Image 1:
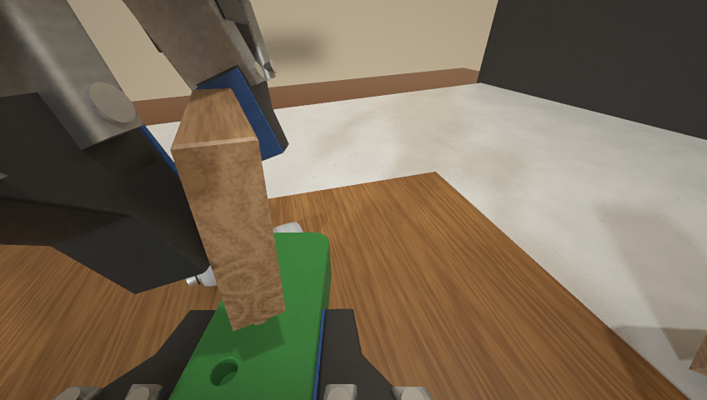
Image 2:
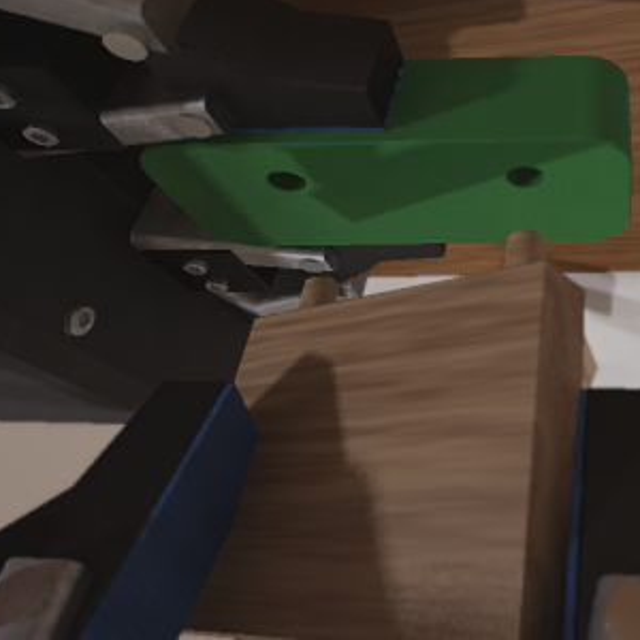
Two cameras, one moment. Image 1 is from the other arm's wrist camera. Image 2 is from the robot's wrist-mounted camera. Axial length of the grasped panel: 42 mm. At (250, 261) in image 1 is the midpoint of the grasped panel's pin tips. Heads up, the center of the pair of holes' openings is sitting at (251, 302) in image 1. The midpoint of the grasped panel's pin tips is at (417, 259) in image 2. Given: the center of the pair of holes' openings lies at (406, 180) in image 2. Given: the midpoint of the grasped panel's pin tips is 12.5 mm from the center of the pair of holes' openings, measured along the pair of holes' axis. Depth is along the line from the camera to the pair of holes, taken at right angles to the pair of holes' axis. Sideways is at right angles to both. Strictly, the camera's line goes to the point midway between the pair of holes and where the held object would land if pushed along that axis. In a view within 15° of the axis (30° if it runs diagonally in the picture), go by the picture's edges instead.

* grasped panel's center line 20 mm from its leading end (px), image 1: (235, 200)
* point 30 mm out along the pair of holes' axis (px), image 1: (224, 216)
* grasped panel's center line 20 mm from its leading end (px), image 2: (387, 413)
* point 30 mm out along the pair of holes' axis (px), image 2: (362, 387)
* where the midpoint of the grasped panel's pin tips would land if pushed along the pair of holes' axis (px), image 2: (431, 184)
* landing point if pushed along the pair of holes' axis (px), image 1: (259, 292)
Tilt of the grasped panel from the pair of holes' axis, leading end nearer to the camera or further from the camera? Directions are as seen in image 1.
further
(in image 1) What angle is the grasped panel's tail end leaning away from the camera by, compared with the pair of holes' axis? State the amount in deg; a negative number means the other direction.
-2
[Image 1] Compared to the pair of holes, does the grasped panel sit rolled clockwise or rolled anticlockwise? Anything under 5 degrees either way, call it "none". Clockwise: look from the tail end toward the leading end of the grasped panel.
anticlockwise
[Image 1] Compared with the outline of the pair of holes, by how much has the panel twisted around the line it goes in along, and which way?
Anticlockwise, 26°.
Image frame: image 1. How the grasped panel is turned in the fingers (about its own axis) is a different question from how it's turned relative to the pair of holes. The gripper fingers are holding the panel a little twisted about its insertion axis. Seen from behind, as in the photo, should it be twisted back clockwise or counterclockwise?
Clockwise
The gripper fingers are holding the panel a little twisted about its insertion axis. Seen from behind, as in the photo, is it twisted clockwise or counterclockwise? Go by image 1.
Counterclockwise
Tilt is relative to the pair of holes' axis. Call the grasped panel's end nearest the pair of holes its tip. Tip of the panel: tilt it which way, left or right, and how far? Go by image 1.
2° to the right
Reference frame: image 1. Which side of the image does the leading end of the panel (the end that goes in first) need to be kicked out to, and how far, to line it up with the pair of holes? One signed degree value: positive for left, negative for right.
-2°
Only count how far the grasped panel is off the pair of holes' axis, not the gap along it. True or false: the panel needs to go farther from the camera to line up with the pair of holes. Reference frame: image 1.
False
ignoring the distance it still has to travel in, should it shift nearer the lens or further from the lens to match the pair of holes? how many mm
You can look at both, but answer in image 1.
nearer the lens, 3 mm
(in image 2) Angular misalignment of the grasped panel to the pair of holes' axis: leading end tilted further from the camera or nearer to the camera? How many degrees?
3 degrees nearer
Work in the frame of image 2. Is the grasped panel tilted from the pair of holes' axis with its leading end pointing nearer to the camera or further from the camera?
nearer
